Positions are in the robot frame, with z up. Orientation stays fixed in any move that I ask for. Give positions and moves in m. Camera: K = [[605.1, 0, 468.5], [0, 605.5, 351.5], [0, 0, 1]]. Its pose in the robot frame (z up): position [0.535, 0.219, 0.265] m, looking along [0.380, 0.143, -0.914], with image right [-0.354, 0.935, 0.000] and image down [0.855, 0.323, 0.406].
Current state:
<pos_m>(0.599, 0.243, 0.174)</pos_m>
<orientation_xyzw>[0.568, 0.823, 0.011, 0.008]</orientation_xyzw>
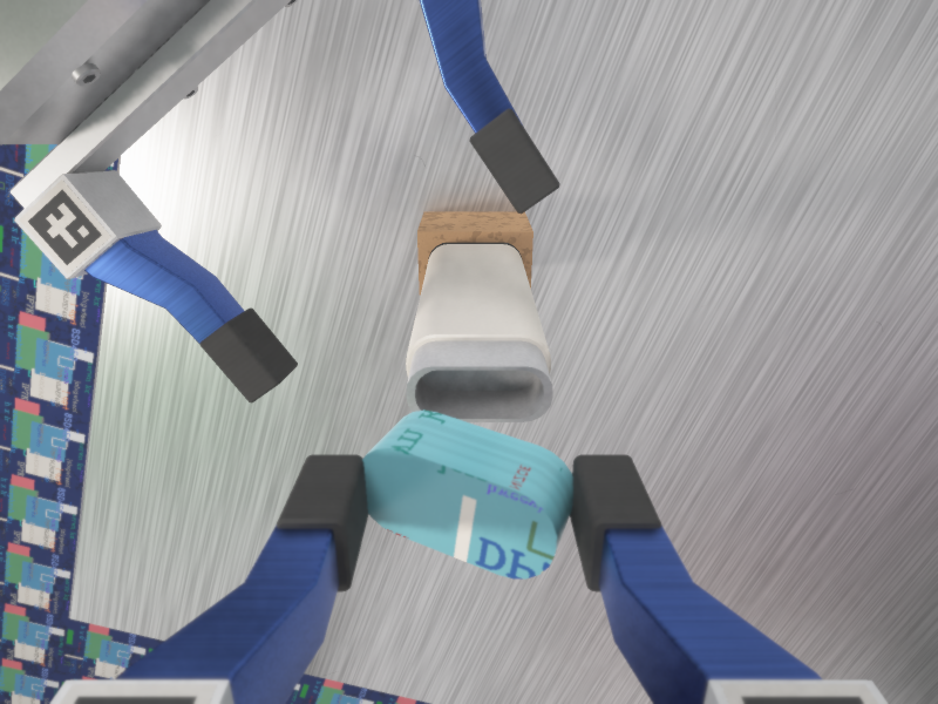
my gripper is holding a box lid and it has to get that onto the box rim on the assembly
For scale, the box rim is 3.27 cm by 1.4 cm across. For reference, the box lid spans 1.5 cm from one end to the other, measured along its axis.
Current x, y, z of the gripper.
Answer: (0.599, 0.243, 0.174)
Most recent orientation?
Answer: [0.568, 0.823, 0.011, 0.008]
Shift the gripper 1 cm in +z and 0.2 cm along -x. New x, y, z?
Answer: (0.597, 0.243, 0.184)
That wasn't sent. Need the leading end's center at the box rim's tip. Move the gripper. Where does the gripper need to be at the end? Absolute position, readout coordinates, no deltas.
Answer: (0.595, 0.242, 0.152)
